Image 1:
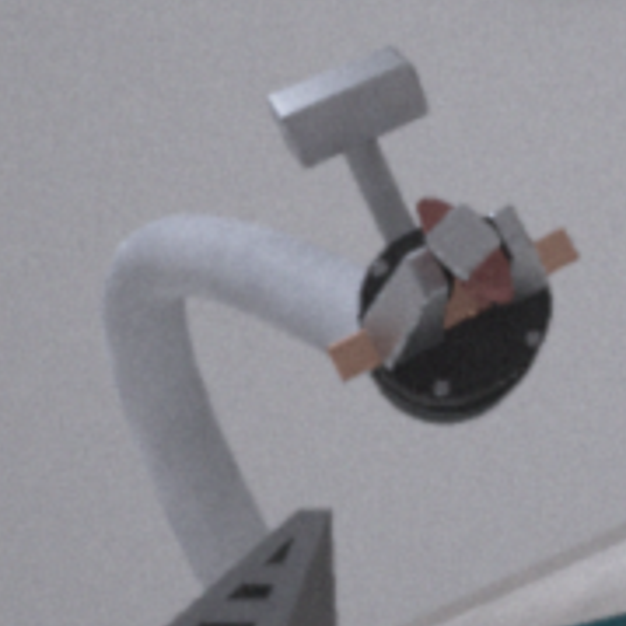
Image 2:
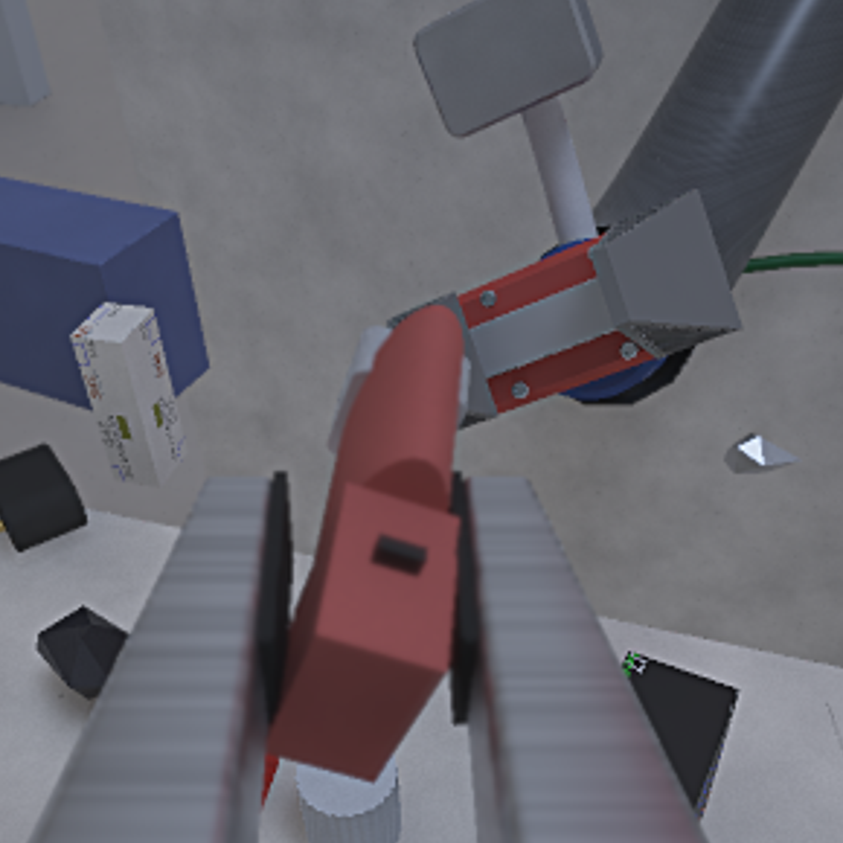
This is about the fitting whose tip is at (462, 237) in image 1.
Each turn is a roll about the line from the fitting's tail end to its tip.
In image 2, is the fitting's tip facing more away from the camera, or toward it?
away

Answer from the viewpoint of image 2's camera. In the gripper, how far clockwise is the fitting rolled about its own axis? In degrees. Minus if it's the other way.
17.3

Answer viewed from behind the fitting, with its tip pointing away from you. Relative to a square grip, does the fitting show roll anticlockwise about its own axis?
no

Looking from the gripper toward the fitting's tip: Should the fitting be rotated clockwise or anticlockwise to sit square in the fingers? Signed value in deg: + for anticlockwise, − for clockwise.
17.3
